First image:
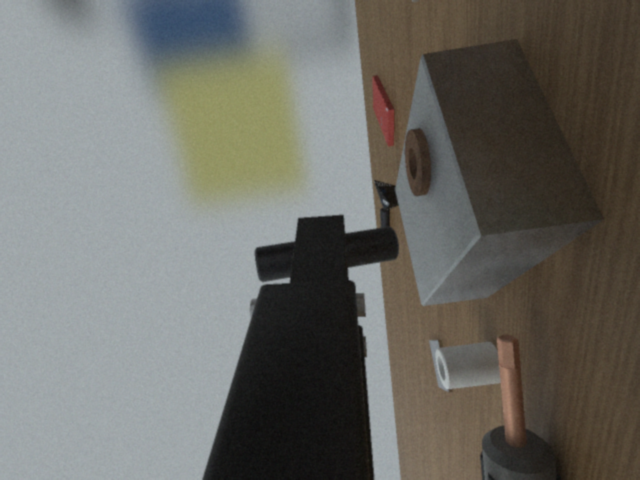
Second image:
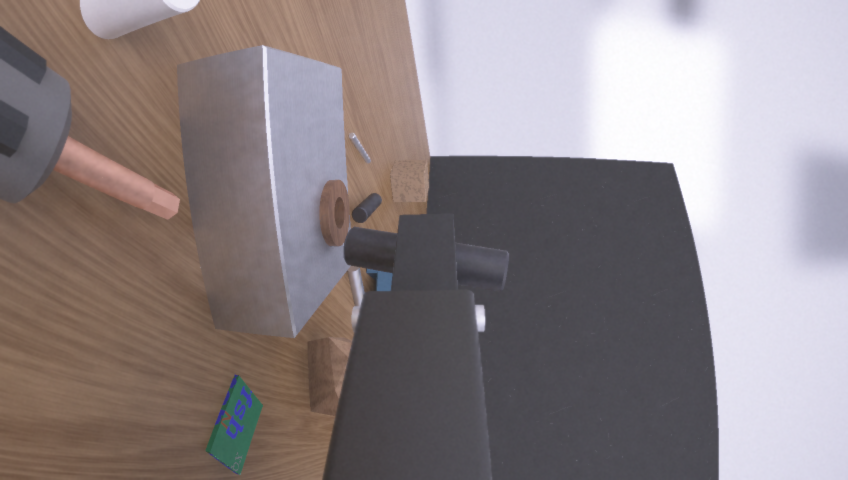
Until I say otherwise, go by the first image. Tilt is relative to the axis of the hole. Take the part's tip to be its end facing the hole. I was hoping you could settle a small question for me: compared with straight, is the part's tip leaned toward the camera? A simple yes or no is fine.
No

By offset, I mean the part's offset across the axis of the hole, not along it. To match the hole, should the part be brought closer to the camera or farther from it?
Farther

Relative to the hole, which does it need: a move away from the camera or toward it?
away

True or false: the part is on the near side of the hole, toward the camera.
True

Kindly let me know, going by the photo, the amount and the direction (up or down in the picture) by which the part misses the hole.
Down, 27 mm
